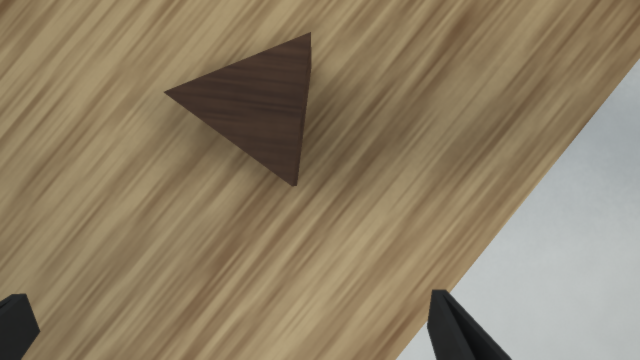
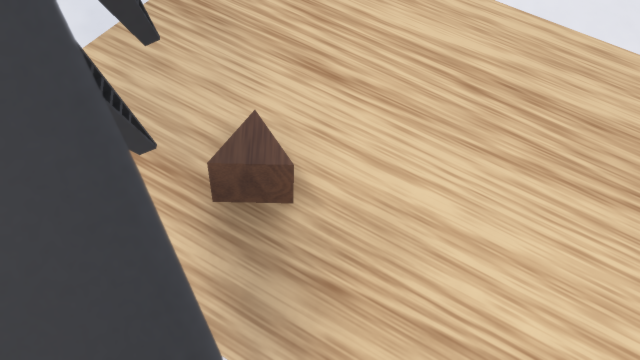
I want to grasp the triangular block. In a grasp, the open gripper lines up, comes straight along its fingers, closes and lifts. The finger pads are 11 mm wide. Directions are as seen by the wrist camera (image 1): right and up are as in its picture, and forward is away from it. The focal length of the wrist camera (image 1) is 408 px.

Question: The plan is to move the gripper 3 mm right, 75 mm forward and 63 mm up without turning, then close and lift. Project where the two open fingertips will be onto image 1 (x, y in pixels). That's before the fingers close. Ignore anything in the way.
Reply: (168, 100) and (387, 99)

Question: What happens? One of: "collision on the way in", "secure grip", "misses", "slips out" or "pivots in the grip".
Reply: secure grip
